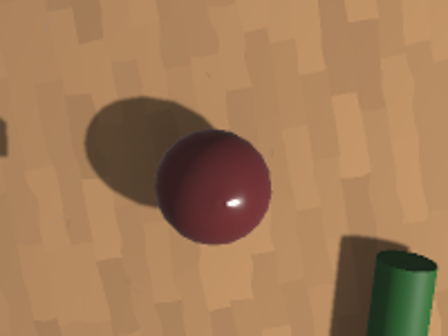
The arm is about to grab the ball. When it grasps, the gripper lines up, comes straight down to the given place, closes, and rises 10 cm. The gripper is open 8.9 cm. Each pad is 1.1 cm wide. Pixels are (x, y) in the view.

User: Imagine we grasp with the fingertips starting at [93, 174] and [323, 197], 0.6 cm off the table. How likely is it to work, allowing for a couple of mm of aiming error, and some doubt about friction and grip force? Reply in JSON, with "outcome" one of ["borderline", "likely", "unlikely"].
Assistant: {"outcome": "likely"}
